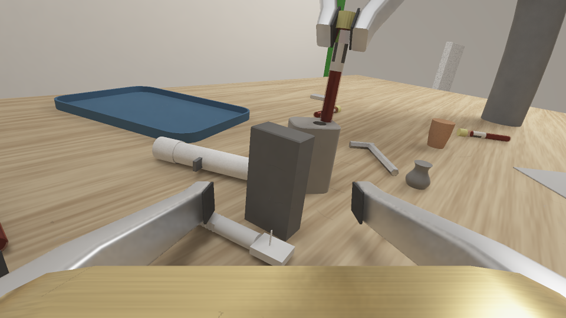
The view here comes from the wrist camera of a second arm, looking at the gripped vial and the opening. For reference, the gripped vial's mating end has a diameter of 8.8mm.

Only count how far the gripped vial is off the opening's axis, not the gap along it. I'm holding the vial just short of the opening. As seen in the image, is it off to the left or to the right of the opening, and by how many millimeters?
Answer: To the right, 3.9 mm

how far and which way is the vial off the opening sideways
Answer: 3.9 mm right

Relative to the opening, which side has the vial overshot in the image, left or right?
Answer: Right

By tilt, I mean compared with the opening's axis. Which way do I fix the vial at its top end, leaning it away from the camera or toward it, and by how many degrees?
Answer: Toward the camera, 3°

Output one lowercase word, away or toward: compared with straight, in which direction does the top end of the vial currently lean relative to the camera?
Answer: away
